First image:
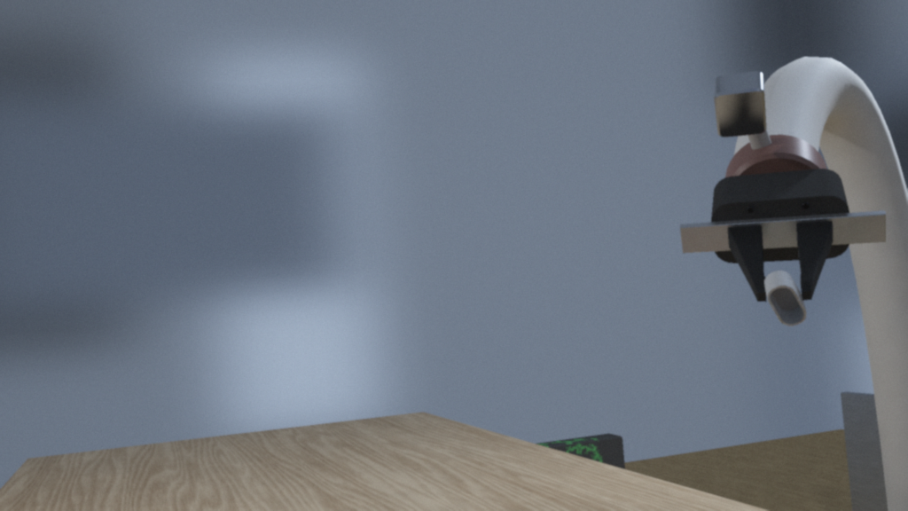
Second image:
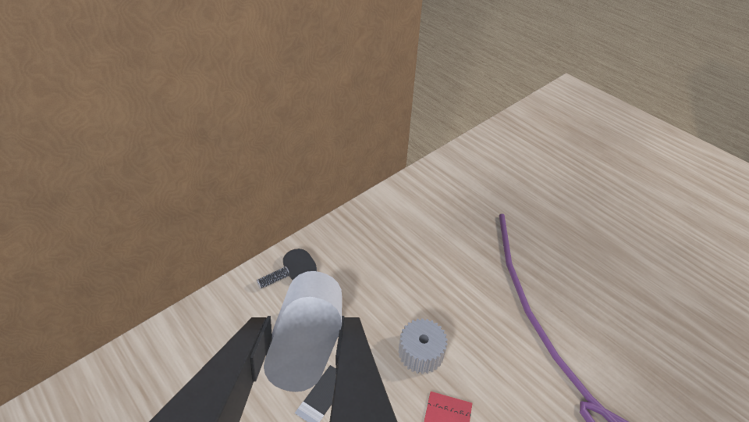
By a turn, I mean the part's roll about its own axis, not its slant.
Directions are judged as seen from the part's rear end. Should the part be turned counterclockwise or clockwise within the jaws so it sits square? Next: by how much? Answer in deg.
counterclockwise, 22 degrees

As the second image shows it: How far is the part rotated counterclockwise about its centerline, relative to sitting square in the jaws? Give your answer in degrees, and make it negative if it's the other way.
-22

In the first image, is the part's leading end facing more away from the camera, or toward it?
toward
